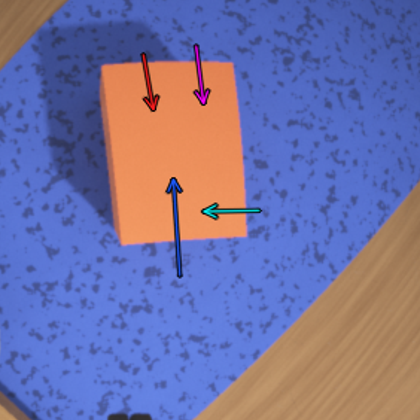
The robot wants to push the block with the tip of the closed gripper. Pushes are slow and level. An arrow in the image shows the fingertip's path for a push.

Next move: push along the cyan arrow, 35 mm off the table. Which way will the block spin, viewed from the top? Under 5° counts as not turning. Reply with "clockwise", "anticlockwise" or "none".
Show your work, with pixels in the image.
The push goes from [259, 210] to [204, 211].
In the image, it goes mostly left.
The center of mass is at [167, 153].
The push's line passes below the center of mass.
Pushing left, below the center of mass, turns it clockwise.
Answer: clockwise
